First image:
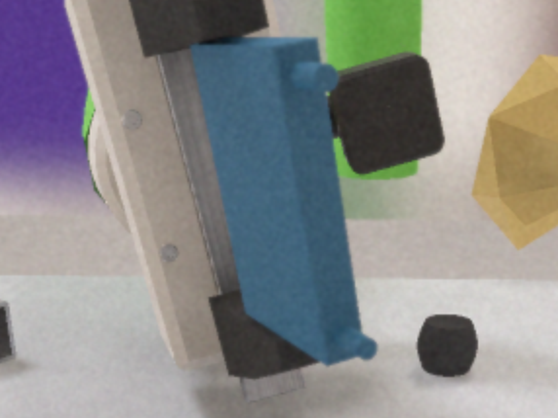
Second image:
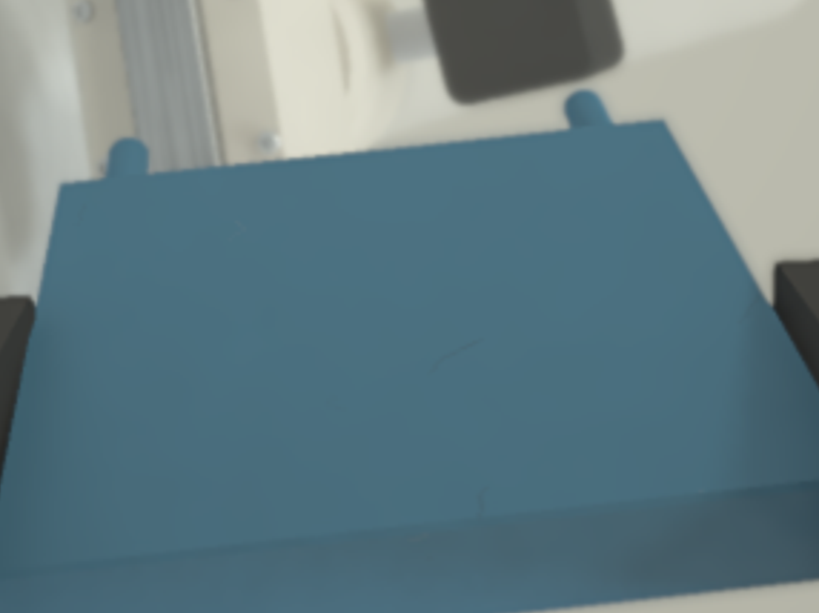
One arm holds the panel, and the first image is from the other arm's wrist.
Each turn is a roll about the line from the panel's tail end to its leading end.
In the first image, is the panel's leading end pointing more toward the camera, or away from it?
toward
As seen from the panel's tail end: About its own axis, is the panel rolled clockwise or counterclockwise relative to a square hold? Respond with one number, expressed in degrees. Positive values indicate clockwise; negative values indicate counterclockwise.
-1
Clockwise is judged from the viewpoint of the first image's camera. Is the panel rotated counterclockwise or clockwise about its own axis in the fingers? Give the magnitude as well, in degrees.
clockwise, 1°
